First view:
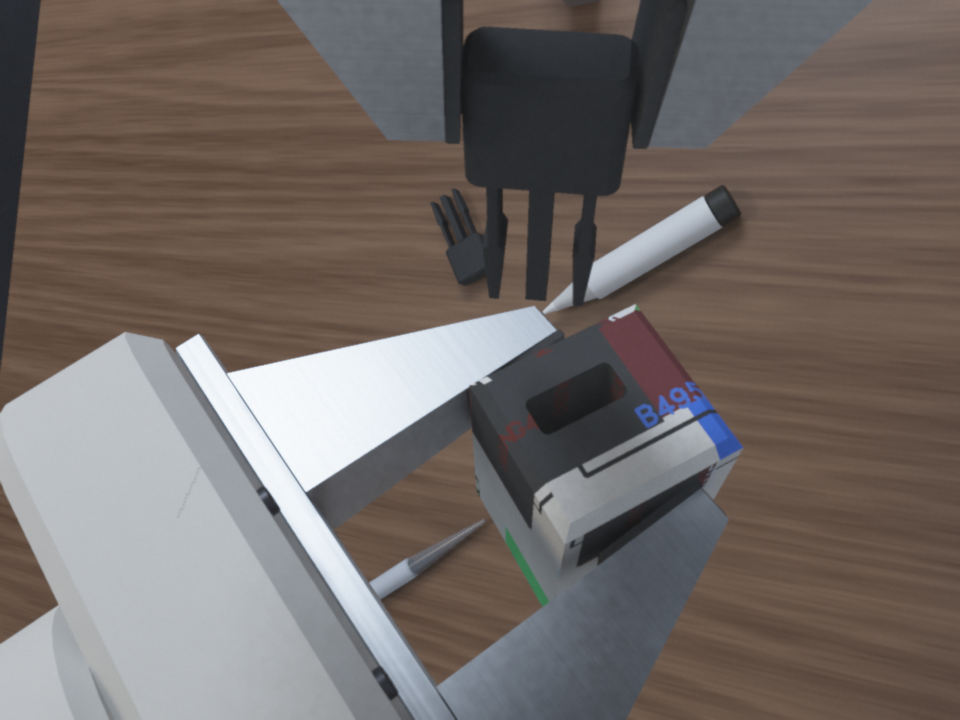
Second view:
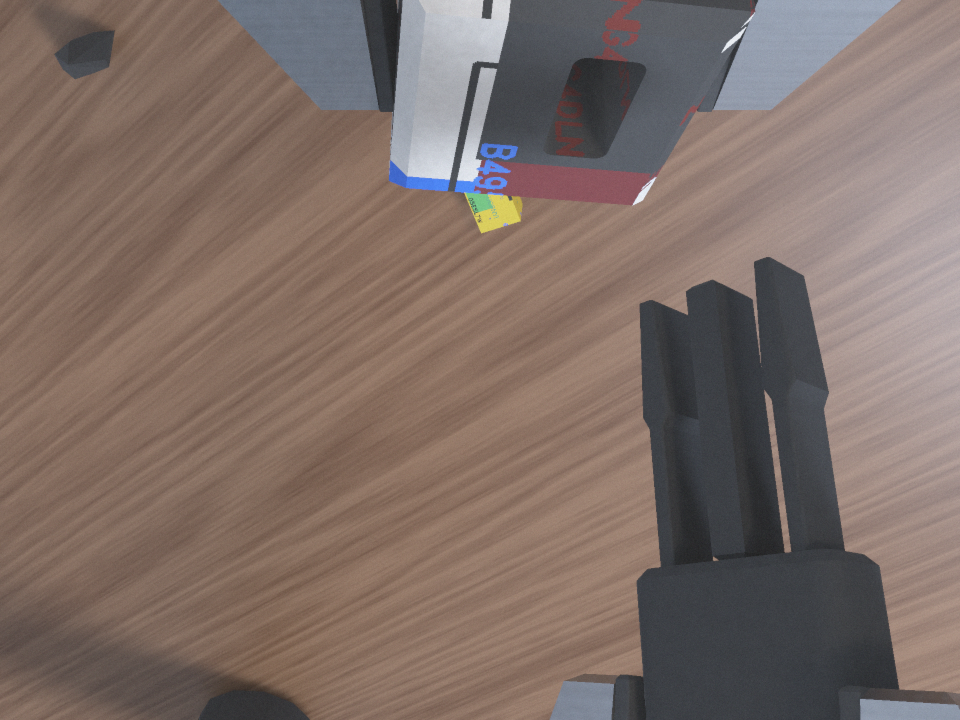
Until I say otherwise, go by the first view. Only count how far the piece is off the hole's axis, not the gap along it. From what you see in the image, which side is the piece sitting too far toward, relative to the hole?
The left
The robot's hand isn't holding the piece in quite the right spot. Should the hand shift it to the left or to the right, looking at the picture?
It should shift it to the right.
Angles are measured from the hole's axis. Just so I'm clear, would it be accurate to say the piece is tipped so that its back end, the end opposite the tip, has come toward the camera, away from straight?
No
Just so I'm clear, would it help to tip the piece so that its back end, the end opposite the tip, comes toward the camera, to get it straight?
Yes
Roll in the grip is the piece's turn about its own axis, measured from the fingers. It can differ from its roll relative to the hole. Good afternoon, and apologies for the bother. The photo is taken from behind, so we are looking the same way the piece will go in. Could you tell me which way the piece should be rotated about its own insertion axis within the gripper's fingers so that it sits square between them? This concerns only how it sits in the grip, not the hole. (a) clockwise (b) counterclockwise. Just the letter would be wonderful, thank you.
b
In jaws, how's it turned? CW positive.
+6°
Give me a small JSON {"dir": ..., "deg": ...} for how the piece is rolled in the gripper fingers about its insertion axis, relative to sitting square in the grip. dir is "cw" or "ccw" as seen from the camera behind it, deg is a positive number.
{"dir": "cw", "deg": 6}
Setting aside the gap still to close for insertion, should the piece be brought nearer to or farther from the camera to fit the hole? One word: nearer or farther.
nearer
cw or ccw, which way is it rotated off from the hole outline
cw
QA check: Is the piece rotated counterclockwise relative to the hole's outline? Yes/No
No
